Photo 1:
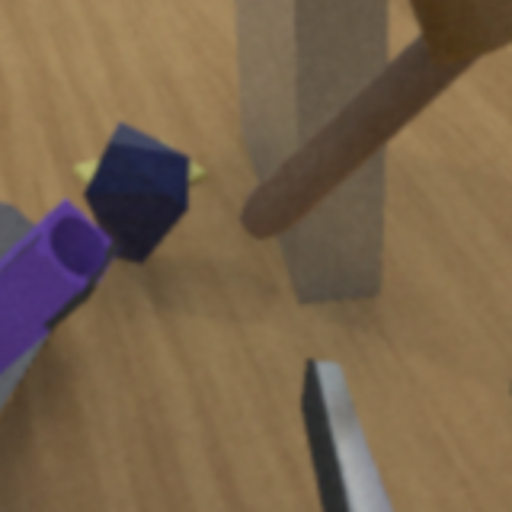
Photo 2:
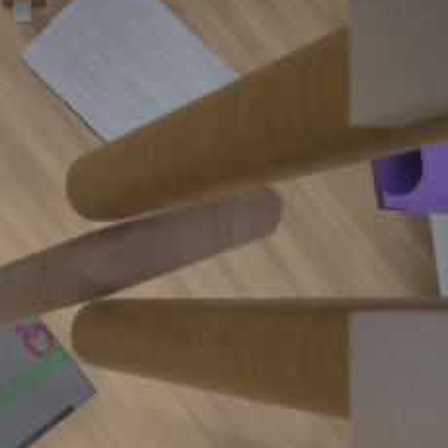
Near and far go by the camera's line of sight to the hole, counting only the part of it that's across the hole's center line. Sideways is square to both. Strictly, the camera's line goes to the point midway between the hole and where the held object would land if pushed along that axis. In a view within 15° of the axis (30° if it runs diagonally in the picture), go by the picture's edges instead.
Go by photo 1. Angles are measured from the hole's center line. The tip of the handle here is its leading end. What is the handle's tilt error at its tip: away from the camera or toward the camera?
The tip is off by 13° toward the camera.
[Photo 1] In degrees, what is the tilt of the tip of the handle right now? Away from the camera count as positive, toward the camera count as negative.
-13°
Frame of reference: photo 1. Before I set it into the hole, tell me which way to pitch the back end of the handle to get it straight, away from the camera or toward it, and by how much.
Toward the camera by 13°
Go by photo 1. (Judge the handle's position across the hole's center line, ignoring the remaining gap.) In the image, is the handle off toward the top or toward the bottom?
Bottom
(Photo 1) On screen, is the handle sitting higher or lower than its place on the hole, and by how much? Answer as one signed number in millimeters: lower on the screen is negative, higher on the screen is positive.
-16.5 mm
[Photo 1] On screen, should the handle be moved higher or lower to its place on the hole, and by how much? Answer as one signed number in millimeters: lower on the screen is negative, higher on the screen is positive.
+16.5 mm
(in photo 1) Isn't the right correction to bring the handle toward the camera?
Yes
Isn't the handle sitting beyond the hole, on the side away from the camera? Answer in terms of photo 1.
Yes
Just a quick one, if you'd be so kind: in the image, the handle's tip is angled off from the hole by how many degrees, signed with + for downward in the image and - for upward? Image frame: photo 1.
+2°
